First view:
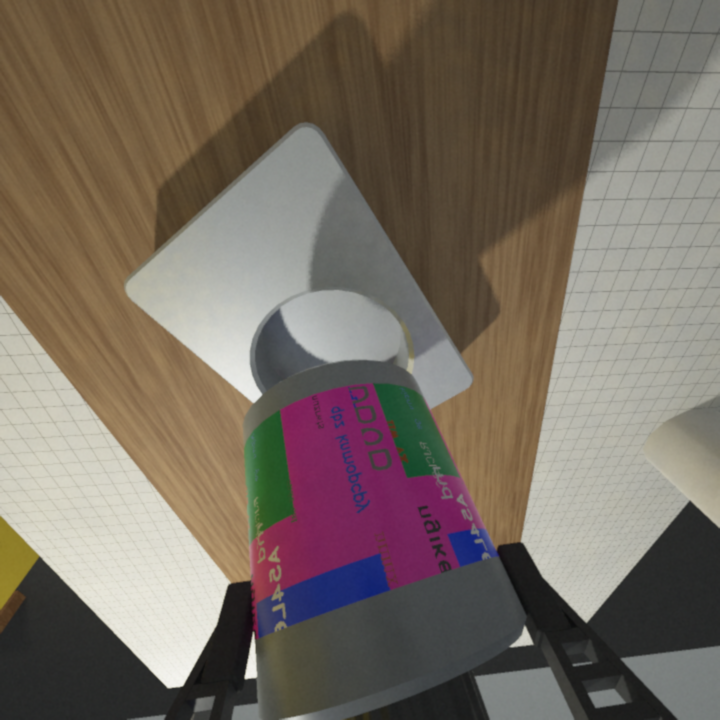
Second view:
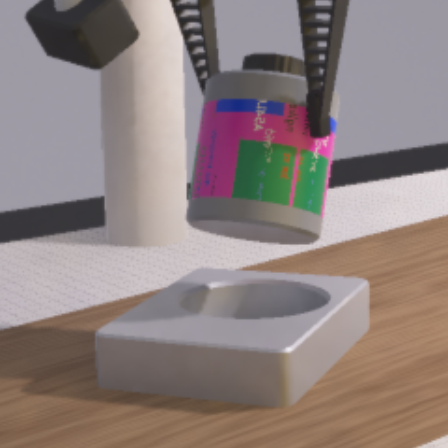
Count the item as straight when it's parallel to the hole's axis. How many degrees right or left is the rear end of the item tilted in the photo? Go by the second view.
9° right.

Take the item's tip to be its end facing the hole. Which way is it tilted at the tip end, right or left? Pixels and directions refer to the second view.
left

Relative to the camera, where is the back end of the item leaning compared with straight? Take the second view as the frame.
Away from the camera

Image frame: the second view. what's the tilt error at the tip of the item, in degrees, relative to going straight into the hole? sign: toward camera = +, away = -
+20°
